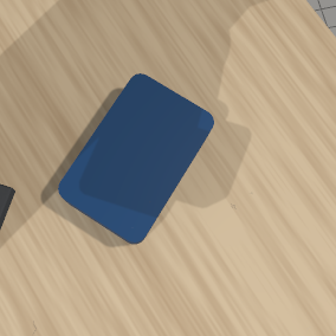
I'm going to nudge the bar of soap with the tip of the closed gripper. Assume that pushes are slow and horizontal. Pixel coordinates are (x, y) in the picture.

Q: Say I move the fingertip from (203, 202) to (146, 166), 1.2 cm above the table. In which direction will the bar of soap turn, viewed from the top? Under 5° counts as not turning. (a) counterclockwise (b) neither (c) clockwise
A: b
